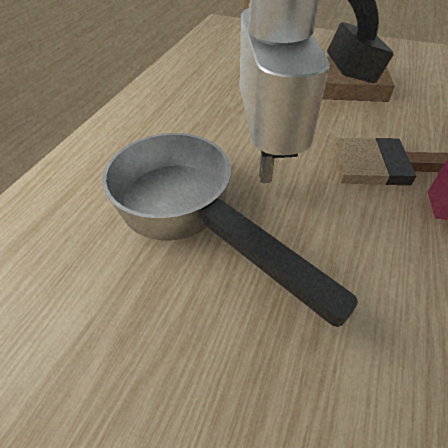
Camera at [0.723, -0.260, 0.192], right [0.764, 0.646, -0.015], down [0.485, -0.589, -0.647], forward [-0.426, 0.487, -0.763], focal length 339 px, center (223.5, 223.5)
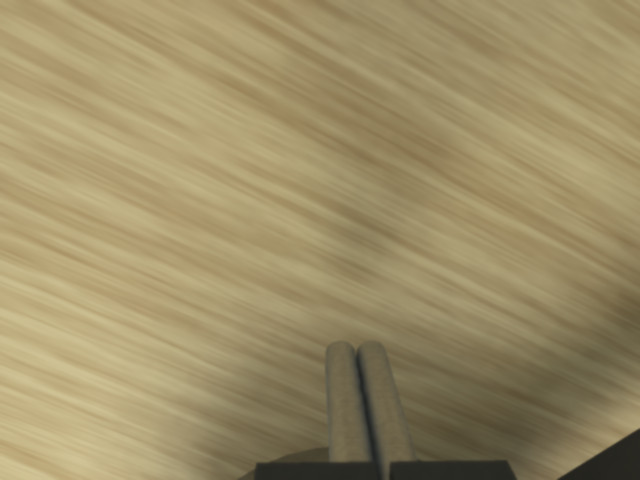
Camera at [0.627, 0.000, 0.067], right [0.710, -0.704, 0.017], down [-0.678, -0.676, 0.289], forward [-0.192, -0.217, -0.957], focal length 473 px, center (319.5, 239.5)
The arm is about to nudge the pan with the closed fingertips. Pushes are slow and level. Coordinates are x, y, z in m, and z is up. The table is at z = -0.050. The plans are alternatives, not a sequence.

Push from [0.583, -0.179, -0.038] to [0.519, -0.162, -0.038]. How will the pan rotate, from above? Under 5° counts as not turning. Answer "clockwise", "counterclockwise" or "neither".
clockwise

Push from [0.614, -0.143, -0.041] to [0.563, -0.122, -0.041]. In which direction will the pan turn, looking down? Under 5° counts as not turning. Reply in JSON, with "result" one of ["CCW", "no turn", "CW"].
{"result": "no turn"}

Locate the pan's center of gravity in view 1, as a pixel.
[179, 196]

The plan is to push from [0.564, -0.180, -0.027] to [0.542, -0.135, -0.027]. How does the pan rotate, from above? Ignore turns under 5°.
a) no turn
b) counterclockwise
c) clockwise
c

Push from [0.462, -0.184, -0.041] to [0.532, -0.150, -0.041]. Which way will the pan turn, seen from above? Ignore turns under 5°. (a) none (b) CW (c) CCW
c

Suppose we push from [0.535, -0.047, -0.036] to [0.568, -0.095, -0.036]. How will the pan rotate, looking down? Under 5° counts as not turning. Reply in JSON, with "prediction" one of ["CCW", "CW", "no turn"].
{"prediction": "CW"}

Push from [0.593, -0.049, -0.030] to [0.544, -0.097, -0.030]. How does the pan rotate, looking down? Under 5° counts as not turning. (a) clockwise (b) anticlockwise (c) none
b

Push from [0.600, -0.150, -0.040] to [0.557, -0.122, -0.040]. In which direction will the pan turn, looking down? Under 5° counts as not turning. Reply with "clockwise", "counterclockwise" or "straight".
straight

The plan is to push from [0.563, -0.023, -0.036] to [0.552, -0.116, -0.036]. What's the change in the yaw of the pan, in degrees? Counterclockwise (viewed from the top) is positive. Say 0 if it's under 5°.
-19

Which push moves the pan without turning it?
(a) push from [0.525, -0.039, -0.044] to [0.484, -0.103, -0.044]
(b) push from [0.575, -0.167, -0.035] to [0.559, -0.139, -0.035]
(b)
